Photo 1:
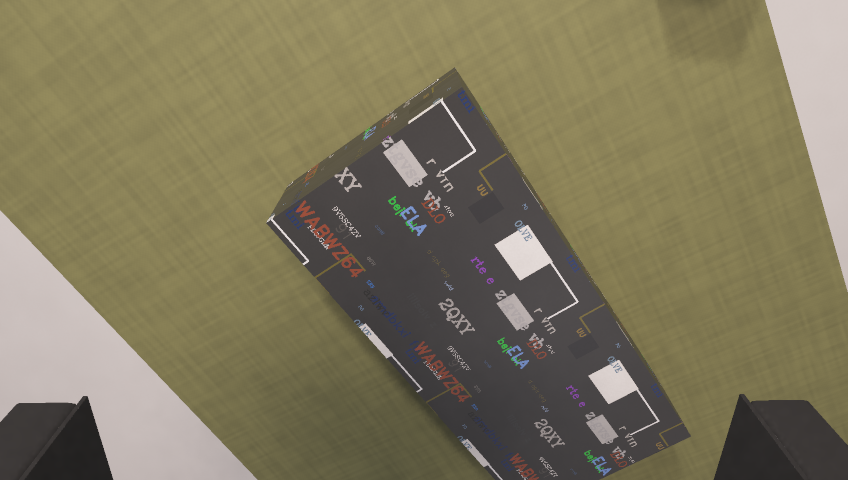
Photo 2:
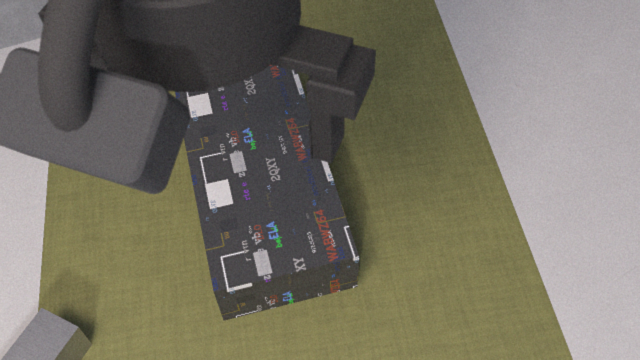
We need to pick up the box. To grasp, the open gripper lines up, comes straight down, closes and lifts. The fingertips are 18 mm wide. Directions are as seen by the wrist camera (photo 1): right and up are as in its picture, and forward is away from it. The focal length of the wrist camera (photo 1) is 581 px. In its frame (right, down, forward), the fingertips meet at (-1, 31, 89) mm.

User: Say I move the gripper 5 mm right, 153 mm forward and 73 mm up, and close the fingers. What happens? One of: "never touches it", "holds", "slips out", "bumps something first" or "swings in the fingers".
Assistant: slips out
